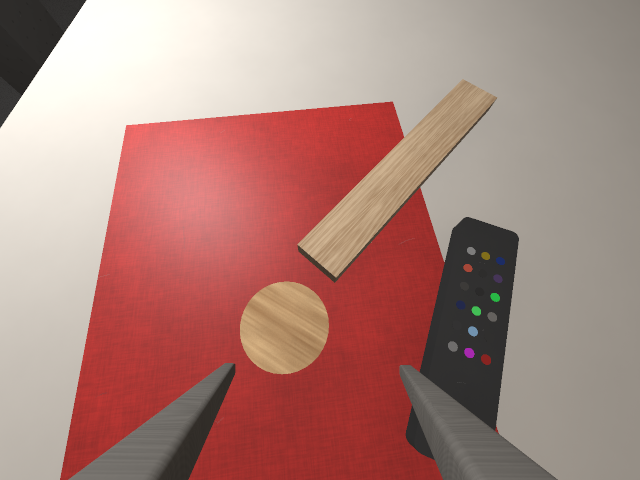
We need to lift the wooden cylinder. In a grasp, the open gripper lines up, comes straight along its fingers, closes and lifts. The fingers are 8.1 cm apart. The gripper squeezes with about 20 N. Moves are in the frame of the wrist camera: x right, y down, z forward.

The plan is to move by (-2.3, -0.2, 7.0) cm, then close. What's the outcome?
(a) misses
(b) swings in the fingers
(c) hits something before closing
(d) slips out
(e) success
e

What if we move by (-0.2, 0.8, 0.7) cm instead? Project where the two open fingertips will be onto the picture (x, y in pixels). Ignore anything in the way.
(235, 378) and (391, 379)

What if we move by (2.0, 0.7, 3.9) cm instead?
(285, 350) and (413, 352)

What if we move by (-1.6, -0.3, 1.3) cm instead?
(213, 351) and (363, 353)

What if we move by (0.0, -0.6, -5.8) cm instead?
(173, 442) and (458, 444)
